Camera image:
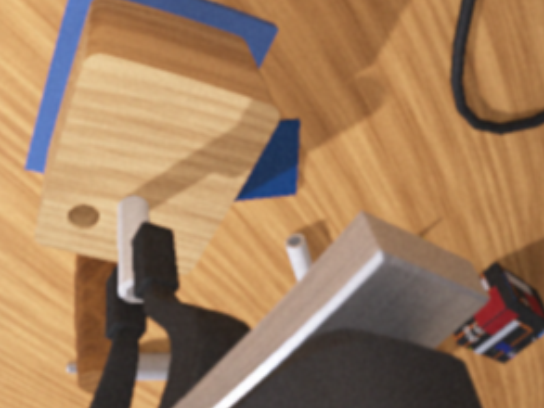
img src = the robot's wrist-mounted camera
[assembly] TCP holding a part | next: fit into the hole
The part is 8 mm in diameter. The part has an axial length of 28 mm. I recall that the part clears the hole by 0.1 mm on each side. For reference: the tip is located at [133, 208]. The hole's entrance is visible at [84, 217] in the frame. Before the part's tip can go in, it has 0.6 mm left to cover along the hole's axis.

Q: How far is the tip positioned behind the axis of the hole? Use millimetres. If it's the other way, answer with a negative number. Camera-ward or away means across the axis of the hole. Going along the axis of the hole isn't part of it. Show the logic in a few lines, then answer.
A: Tip at [133, 208], hole at [84, 217]
Gap along the axis ≈ 0.6 mm
Pushed straight in, it lands at [133, 206]
Its miss has a component of 12.3 px toward the viewer
Scale that way ≈ 2.89 px/mm
Offset = 12.3 / 2.89 = 4.3 mm
=> -4.3
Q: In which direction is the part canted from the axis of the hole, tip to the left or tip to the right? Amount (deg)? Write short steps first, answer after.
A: Tip at [133, 208]
10 mm back along its center line: [134, 235]
If it were straight, that would be at [134, 235]
The difference has a component of 0.6 px to the right
At about 4.14 px/mm, that's 0.6 / 4.14 = 0.1 mm
Its back end leans asin(0.1 / 10) = 1° that way, so its tip points to the left
=> Left, 1°
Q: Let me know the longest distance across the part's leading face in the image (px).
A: 31 px
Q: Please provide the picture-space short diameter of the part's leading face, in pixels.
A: 24 px
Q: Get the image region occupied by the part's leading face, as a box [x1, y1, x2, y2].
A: [117, 196, 149, 219]
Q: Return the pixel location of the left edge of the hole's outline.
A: [68, 217]
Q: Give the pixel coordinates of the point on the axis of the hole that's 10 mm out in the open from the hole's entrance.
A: [82, 244]
